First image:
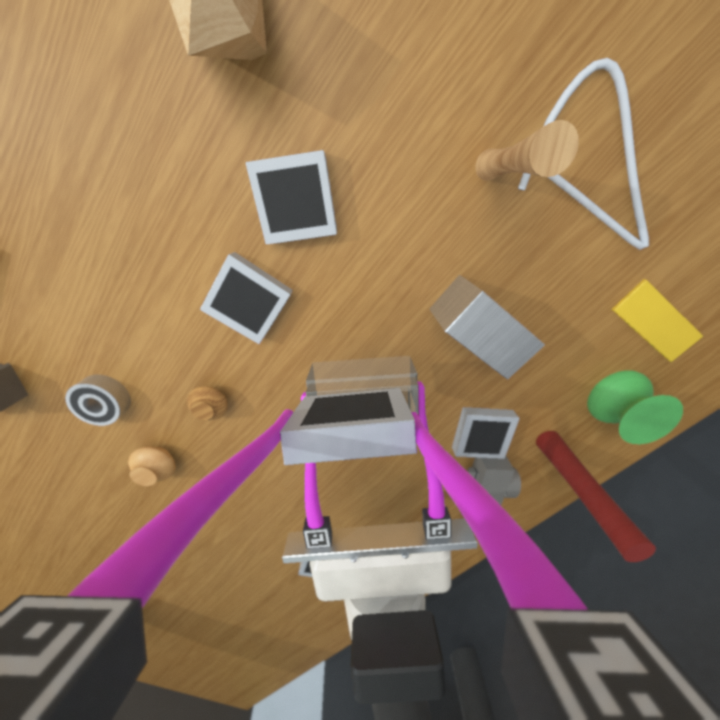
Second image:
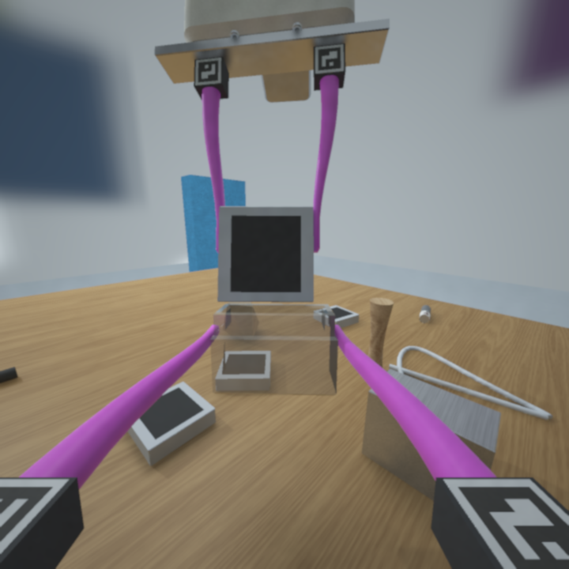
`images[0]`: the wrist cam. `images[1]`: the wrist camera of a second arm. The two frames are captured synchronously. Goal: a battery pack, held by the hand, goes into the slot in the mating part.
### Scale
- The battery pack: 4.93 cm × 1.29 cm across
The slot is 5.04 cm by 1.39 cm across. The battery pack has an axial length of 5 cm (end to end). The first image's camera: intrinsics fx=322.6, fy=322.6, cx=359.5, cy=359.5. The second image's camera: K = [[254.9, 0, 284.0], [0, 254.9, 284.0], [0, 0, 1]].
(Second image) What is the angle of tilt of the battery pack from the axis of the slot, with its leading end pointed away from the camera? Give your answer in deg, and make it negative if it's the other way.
-12
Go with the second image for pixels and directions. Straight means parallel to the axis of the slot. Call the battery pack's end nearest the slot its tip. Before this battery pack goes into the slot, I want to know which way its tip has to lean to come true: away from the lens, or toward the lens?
Away from the lens
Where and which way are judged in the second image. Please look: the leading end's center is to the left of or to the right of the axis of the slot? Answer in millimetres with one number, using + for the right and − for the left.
-4.7
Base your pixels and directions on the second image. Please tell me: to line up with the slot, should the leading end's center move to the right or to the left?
Right
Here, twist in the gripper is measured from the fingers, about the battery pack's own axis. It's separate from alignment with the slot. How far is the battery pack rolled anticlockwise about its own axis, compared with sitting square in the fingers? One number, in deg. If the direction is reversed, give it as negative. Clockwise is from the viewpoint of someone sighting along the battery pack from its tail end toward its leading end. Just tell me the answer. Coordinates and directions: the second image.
7
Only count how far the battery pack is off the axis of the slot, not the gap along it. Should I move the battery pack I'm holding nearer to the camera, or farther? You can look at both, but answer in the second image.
I should move it nearer.
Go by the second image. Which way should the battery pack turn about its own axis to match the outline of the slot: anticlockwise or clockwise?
Clockwise
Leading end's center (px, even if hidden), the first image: (353, 404)
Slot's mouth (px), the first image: (363, 407)
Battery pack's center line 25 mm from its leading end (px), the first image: (351, 420)
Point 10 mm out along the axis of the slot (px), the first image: (363, 417)
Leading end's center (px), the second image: (266, 301)
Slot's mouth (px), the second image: (275, 308)
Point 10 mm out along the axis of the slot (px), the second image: (275, 289)
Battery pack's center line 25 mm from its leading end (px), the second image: (266, 255)
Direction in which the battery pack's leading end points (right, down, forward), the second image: [0.00, 1.00, -0.06]
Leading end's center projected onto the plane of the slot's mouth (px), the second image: (266, 306)
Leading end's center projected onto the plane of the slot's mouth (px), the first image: (353, 401)
